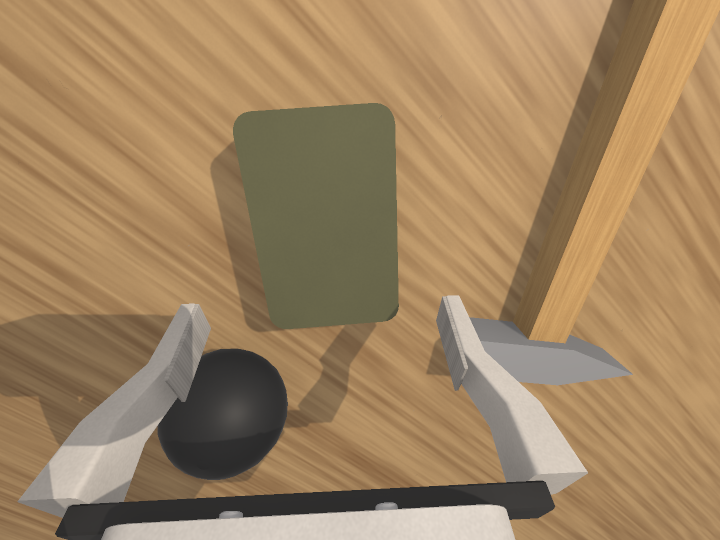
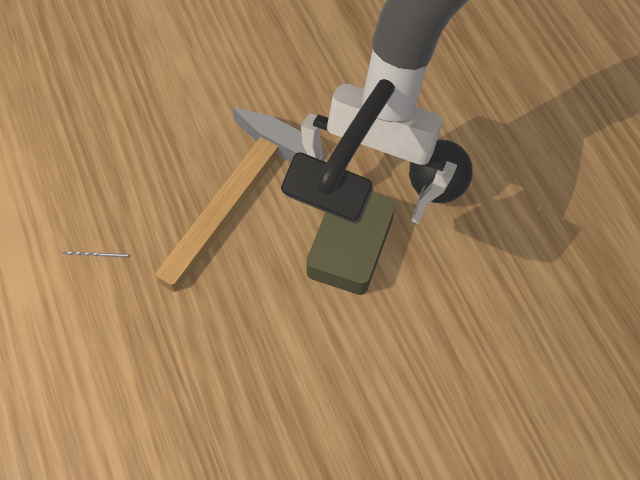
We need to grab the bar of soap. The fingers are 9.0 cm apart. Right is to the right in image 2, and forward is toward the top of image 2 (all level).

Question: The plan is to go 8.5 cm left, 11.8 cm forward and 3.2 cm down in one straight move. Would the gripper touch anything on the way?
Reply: Yes.
